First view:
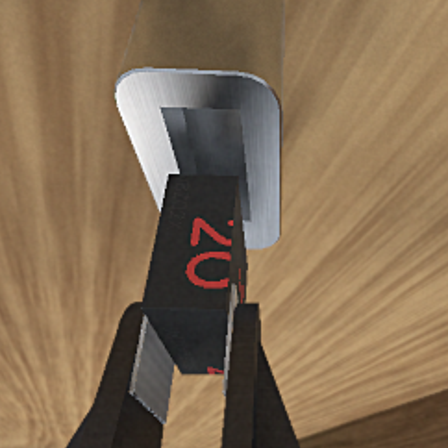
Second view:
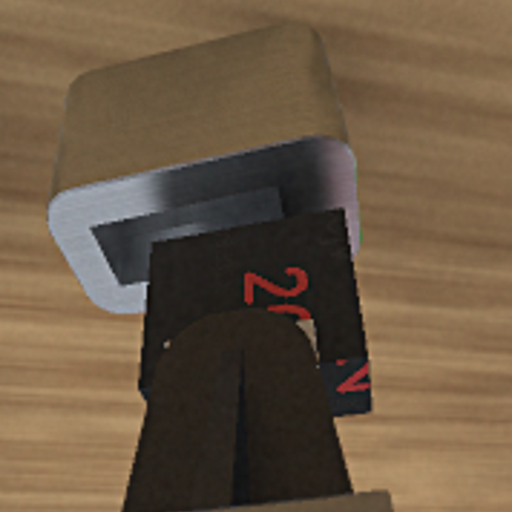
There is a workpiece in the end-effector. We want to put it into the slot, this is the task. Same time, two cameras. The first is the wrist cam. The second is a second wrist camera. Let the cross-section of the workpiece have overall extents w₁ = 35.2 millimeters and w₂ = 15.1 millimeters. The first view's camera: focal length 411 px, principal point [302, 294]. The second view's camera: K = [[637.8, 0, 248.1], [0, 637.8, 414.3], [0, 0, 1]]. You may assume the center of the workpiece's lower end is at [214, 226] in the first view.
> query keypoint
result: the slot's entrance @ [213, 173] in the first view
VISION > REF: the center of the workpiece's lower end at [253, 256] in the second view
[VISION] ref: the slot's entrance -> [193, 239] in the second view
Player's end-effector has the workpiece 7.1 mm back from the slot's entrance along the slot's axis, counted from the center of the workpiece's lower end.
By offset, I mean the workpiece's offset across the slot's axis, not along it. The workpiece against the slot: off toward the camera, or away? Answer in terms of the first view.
away
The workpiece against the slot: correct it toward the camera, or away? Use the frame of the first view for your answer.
toward the camera
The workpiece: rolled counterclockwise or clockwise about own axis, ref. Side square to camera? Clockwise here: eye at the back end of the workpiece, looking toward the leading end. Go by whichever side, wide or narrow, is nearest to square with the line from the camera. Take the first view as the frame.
Counterclockwise
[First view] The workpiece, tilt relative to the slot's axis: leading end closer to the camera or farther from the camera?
Farther
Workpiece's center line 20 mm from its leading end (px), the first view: [206, 293]
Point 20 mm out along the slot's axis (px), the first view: [204, 242]
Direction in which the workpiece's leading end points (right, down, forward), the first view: [-0.02, -0.87, 0.50]
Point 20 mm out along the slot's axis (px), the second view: [195, 315]
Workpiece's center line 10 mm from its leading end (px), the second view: [255, 294]
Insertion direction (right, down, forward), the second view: [-0.07, -0.82, 0.56]
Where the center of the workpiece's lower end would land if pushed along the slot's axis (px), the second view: [250, 231]
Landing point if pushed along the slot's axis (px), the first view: [216, 204]
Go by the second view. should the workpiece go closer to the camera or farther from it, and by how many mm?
farther from the camera, 1.3 mm
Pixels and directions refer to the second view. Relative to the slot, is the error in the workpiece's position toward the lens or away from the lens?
Toward the lens
